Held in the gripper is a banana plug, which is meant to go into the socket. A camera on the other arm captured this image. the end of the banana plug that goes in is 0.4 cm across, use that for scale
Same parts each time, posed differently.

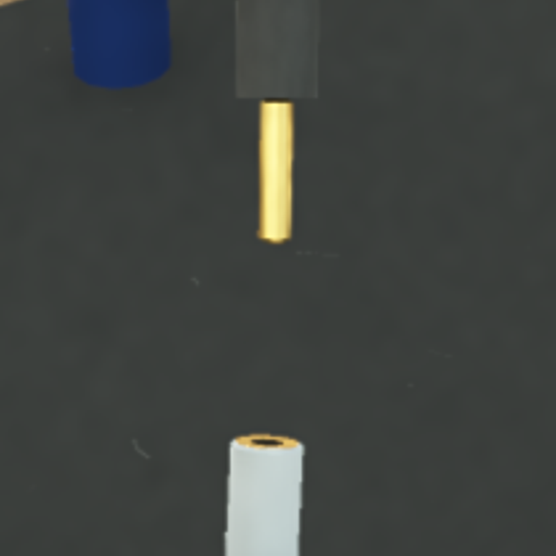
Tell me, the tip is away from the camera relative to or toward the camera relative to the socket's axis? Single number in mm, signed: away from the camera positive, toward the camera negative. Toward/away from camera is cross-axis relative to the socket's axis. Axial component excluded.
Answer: +2.9

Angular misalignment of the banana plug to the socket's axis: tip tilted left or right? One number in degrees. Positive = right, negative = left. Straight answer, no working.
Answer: +1.9
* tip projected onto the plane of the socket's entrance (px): (265,437)

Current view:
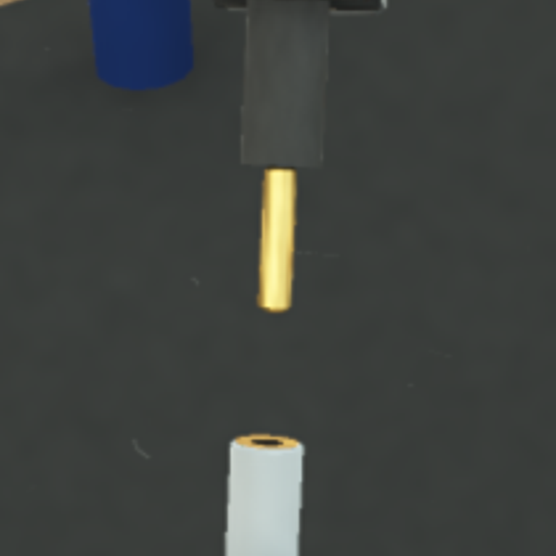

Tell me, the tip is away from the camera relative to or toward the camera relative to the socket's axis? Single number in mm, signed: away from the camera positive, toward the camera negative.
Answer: 0.0

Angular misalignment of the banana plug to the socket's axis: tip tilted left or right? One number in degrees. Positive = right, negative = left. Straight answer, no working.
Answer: +0.1
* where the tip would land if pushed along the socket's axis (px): (267,442)

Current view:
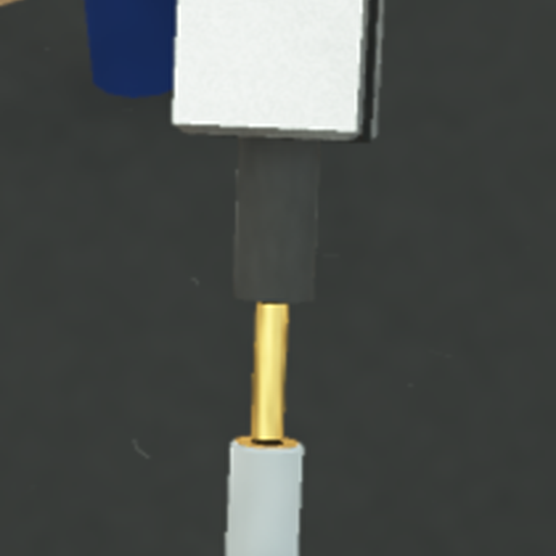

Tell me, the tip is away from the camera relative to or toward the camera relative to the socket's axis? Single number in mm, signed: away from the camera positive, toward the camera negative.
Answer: 0.0

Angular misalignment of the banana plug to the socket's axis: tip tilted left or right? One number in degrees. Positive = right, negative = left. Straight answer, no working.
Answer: +0.3
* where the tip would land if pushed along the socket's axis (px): (266,442)

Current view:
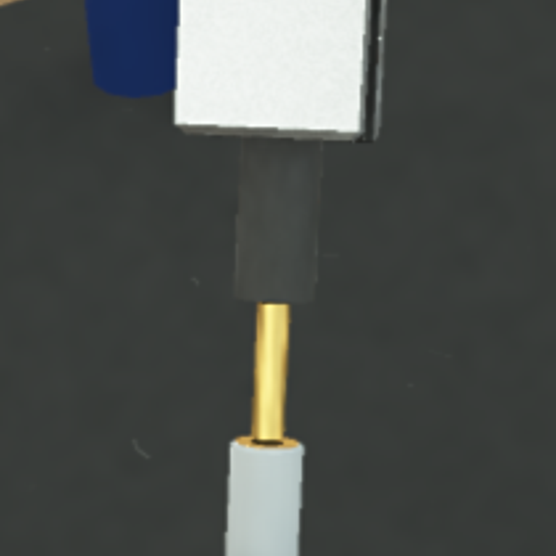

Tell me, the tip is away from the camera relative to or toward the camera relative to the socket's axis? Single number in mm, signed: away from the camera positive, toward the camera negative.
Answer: 0.0

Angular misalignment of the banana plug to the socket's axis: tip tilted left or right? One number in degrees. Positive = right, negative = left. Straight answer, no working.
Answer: 0.0
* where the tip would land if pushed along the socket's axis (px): (267,442)

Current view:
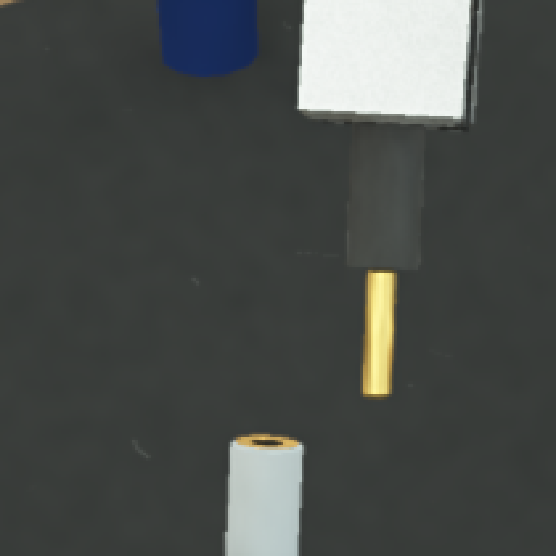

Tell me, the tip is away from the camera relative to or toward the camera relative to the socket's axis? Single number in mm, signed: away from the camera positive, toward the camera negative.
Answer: +20.6

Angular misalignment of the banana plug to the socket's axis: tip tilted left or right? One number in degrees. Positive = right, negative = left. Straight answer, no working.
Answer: +0.4
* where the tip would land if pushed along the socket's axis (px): (375,418)

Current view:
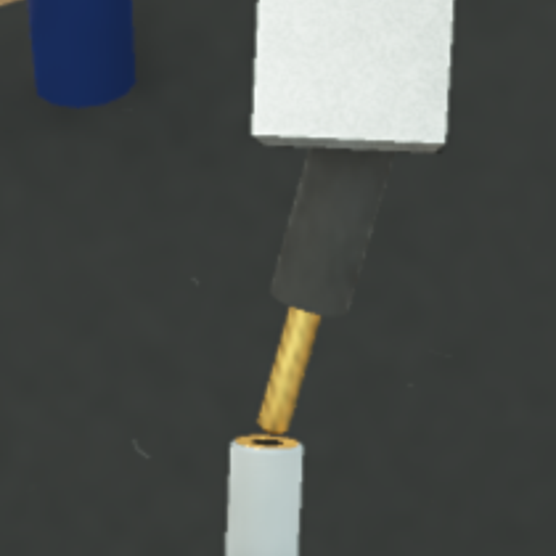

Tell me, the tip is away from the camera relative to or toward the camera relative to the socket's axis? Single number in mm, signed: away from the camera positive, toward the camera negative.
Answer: +4.0

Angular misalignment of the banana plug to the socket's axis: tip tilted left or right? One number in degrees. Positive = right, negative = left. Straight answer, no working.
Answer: -12.2
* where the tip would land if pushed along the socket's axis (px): (271,436)

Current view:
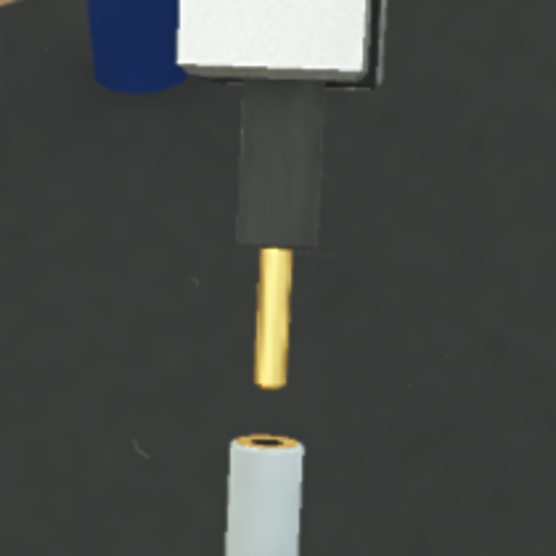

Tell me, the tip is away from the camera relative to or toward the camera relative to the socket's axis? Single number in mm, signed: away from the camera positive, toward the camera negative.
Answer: 0.0

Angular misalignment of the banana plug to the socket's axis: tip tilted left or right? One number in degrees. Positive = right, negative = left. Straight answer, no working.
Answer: 0.0
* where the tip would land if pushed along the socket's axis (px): (267,442)
